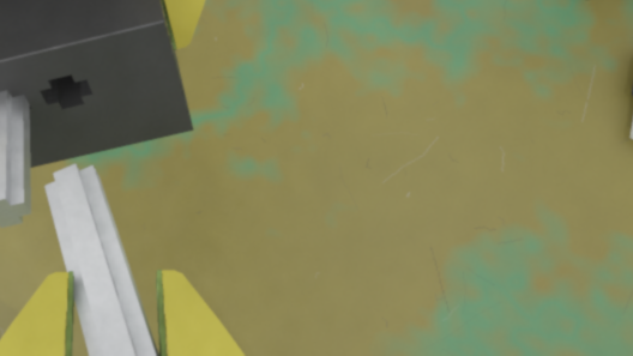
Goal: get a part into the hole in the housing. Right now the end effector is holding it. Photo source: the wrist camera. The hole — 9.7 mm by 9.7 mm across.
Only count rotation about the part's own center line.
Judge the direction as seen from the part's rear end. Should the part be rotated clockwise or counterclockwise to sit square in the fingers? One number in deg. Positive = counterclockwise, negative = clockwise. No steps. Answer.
-15
